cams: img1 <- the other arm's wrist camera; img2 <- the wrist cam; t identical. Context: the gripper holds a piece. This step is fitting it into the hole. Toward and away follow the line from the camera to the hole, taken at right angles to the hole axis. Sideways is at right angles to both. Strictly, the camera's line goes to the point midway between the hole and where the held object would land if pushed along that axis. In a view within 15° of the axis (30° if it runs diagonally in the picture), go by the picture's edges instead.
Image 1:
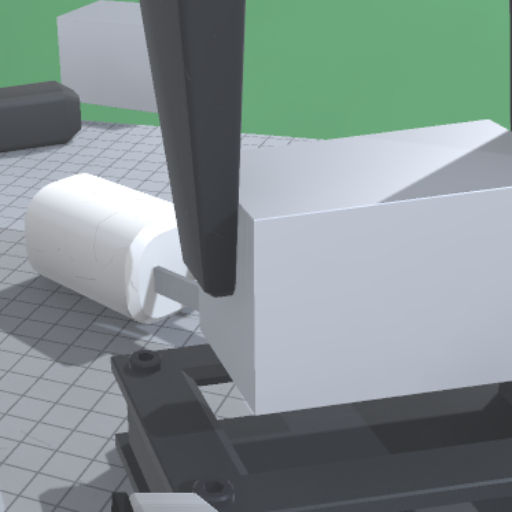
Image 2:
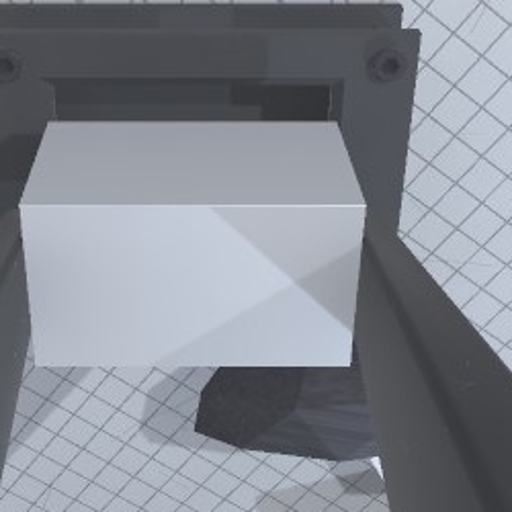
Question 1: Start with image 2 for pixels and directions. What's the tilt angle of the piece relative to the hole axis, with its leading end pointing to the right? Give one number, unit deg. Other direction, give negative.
0
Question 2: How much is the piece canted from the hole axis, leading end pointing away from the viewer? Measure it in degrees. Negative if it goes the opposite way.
0
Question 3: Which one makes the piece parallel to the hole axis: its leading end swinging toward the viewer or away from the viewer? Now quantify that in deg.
0°
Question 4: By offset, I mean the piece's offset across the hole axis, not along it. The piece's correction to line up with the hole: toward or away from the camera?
Toward
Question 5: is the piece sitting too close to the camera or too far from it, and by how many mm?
too far from the camera, 2 mm
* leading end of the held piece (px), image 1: [374, 350]
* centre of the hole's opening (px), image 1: [367, 396]
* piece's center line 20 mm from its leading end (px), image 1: [378, 241]
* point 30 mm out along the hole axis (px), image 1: [372, 238]
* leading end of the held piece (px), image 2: [192, 195]
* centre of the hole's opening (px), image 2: [192, 162]
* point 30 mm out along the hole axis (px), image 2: [192, 236]
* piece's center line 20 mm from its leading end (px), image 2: [192, 248]
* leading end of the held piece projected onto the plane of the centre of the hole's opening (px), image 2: [192, 172]
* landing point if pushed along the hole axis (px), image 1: [373, 402]
